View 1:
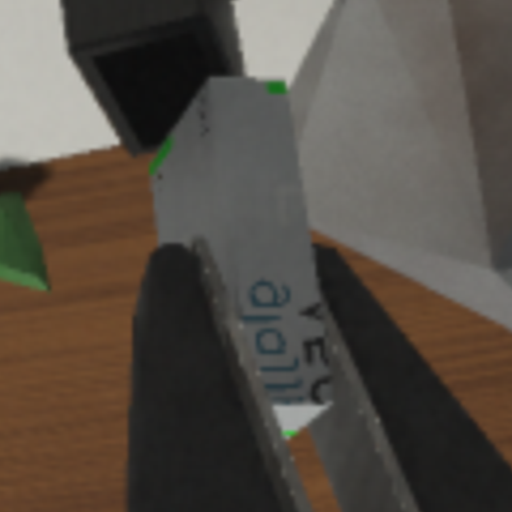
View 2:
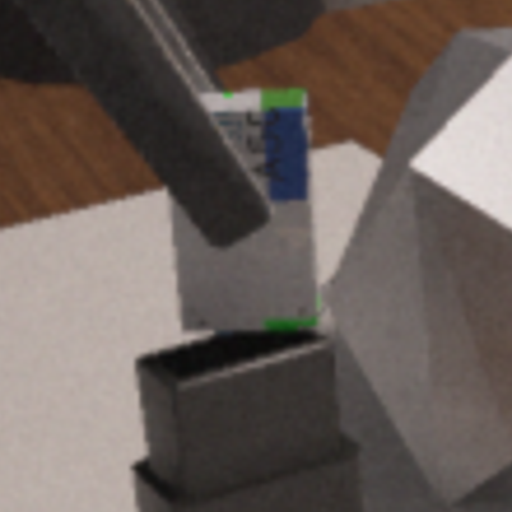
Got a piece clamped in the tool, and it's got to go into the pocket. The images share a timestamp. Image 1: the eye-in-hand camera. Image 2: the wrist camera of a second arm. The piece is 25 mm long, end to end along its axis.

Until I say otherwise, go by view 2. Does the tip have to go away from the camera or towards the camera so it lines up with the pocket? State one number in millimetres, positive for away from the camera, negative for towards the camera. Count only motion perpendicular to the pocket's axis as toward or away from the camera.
-4.1

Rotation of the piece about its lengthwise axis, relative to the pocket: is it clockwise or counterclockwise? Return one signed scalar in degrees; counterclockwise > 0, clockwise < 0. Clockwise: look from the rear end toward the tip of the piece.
-30

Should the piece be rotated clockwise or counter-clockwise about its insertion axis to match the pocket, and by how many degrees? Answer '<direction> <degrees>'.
counter-clockwise 30

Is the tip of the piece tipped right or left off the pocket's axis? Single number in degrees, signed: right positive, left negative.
-2

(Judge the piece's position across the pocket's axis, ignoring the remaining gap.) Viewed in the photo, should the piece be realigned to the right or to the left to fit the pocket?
Left

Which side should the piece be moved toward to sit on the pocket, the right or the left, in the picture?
left

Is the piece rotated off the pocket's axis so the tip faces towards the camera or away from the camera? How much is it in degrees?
away, 1°
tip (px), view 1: (214, 122)
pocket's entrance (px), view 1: (166, 94)
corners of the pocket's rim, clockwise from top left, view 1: (89, 56), (193, 31), (236, 127), (142, 149)
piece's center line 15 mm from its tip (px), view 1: (239, 306)
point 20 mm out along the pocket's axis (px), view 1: (202, 342)
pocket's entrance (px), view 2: (232, 348)
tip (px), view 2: (251, 320)
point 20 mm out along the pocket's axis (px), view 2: (213, 173)
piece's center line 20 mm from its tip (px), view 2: (237, 146)
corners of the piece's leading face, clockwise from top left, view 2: (186, 312), (320, 306), (318, 328), (181, 334)
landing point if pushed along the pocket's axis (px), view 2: (252, 331)
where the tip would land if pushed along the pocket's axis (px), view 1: (212, 106)

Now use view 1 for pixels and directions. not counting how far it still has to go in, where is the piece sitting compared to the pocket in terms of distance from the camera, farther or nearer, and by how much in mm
farther, 3.4 mm

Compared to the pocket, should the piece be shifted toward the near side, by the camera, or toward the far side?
Toward the near side, 3.4 mm.
